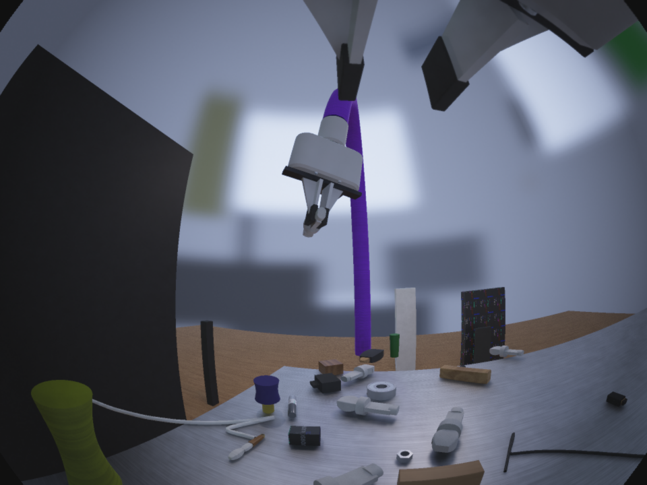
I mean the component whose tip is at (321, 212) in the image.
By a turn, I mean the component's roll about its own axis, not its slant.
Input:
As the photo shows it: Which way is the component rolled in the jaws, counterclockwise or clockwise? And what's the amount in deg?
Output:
Counterclockwise, 0.4 degrees
